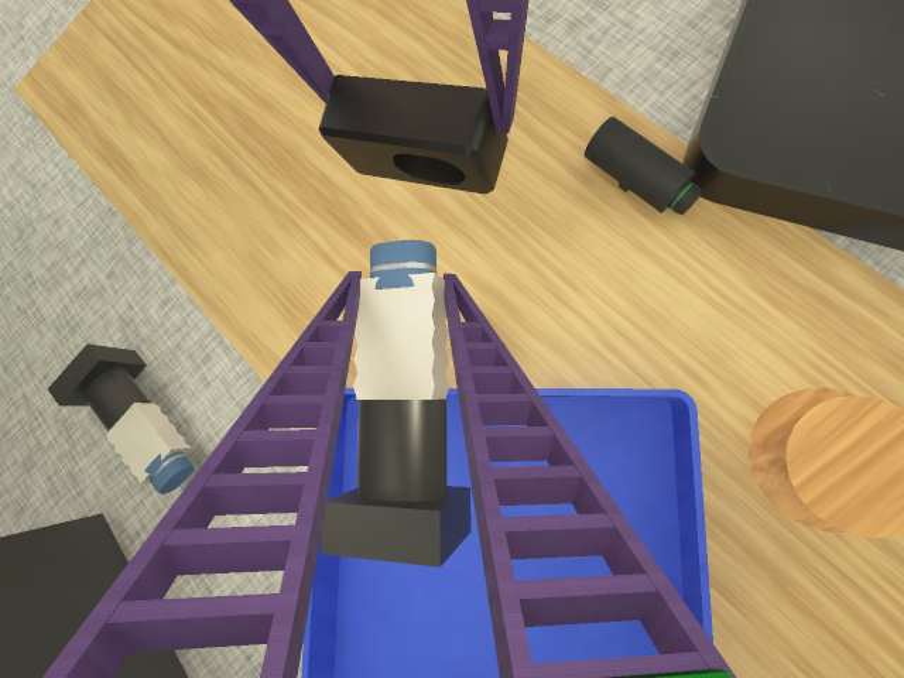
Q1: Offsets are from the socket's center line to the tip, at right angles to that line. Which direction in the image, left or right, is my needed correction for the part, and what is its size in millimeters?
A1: Right, 0.7 mm
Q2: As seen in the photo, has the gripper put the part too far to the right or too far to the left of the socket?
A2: It has put it too far to the left.
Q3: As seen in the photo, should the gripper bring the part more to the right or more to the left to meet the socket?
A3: It should bring it more to the right.
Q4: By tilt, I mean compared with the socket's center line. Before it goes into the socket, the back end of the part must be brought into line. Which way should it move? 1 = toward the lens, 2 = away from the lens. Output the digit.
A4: 2
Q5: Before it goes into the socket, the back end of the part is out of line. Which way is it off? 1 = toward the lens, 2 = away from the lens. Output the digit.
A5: 1
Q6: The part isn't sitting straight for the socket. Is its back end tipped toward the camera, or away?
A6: Toward
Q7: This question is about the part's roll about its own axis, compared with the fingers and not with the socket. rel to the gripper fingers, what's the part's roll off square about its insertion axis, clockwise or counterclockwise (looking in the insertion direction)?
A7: counterclockwise
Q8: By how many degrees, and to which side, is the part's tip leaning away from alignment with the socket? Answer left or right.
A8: 15 degrees, left
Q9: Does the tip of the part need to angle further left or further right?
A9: Further right
